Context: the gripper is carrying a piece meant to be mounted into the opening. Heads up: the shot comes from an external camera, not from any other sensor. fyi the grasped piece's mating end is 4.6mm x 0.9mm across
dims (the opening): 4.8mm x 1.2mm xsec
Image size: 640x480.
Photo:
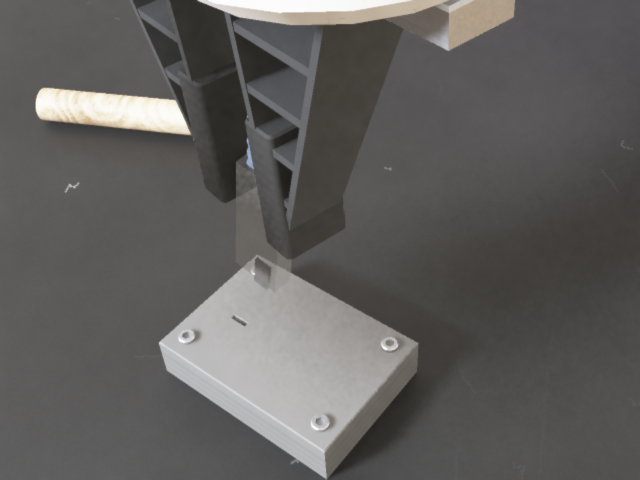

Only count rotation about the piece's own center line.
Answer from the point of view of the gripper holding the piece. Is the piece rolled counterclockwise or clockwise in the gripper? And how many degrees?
counterclockwise, 12°
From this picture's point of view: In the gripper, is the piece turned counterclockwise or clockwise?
counterclockwise
